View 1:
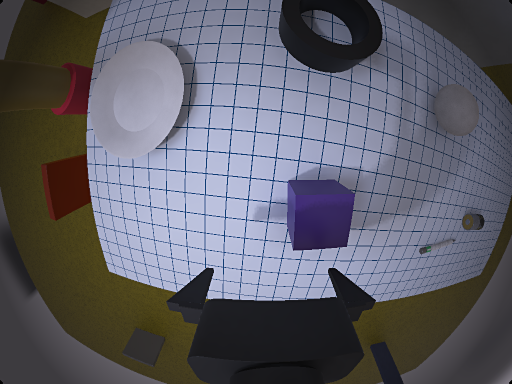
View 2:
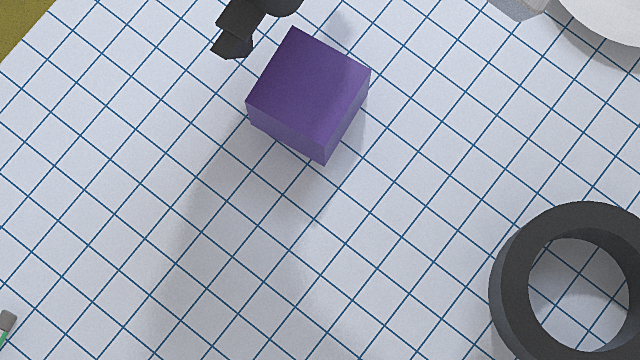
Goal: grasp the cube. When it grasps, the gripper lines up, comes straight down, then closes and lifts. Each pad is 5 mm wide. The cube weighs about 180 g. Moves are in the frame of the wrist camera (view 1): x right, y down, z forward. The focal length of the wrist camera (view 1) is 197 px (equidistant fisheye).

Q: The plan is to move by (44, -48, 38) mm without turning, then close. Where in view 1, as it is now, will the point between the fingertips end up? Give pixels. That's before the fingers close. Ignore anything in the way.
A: (310, 215)

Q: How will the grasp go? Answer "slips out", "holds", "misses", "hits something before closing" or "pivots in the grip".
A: holds

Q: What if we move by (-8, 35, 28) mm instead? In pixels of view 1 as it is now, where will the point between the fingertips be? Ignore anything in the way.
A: (261, 290)

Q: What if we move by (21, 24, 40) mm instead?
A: (286, 276)

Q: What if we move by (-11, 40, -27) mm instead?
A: (260, 323)
